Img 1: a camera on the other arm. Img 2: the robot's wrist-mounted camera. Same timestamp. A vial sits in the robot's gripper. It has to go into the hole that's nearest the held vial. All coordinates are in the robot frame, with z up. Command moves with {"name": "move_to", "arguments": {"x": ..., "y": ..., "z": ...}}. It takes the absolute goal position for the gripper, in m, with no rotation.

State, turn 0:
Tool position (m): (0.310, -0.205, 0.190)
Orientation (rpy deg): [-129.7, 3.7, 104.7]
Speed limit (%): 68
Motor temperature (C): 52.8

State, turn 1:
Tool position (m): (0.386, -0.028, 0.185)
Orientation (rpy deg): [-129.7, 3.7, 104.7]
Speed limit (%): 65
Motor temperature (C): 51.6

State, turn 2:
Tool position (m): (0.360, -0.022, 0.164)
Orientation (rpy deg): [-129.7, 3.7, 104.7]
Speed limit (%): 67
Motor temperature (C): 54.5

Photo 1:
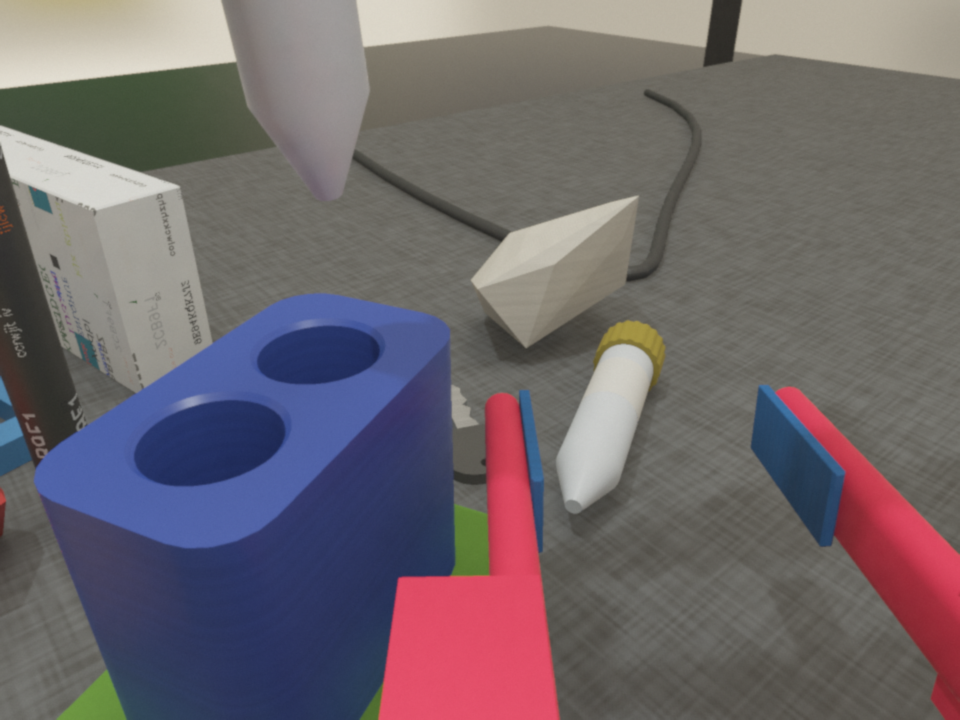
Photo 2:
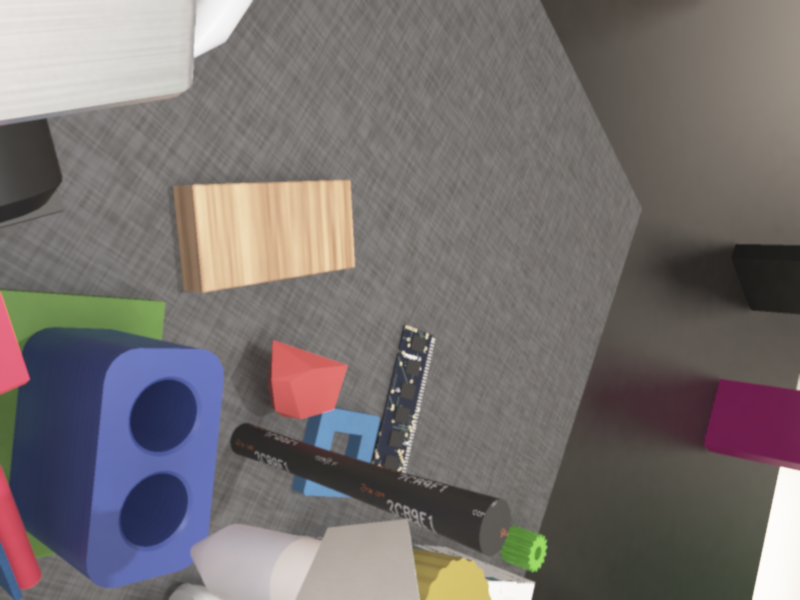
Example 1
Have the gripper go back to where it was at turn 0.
{"name": "move_to", "arguments": {"x": 0.310, "y": -0.205, "z": 0.190}}
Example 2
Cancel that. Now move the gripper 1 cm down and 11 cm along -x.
{"name": "move_to", "arguments": {"x": 0.250, "y": -0.022, "z": 0.154}}
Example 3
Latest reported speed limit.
67%
